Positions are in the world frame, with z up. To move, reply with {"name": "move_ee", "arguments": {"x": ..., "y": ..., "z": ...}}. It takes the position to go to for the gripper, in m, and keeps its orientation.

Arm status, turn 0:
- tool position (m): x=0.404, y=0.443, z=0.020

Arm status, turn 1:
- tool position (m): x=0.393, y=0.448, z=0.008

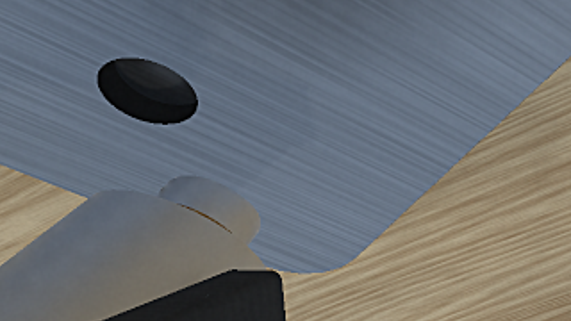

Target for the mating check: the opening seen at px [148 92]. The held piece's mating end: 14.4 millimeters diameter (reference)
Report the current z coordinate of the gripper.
0.008 m
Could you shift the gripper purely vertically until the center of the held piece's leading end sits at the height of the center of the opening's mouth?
{"name": "move_ee", "arguments": {"x": 0.393, "y": 0.448, "z": -0.020}}
